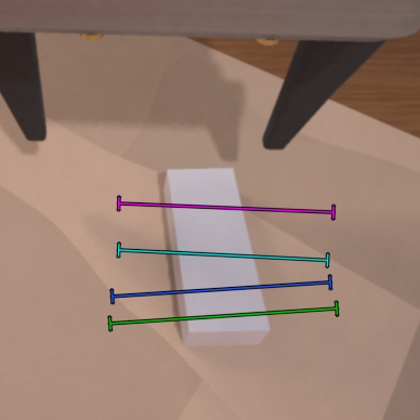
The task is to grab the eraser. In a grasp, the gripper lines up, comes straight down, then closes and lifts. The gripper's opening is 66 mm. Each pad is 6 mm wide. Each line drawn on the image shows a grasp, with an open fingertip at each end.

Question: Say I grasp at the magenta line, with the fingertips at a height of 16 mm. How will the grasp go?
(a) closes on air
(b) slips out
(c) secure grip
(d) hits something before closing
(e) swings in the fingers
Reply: a
